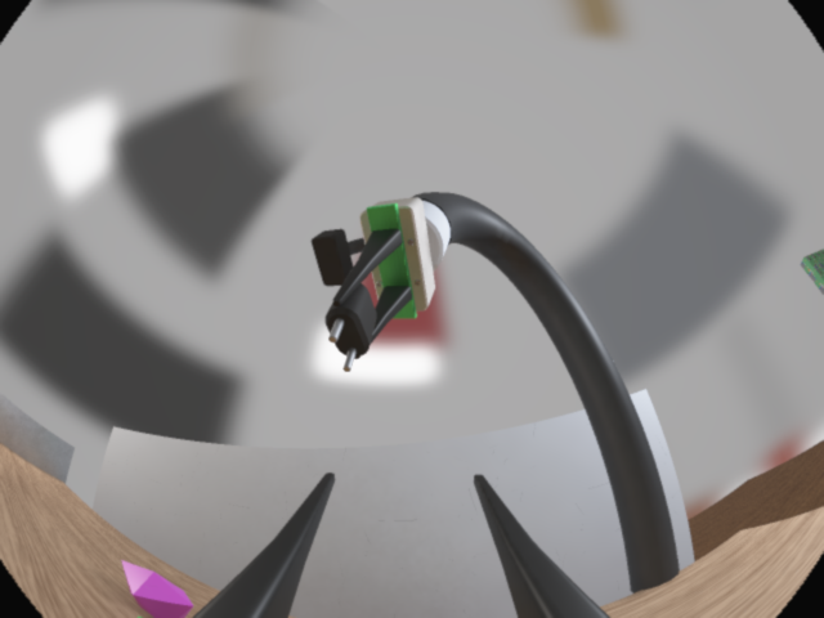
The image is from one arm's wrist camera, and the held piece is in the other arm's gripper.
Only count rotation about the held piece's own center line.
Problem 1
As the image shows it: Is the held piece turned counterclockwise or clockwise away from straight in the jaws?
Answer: counterclockwise
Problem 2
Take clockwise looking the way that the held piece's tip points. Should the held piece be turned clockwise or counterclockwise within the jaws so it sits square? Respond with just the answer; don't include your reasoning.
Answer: counterclockwise
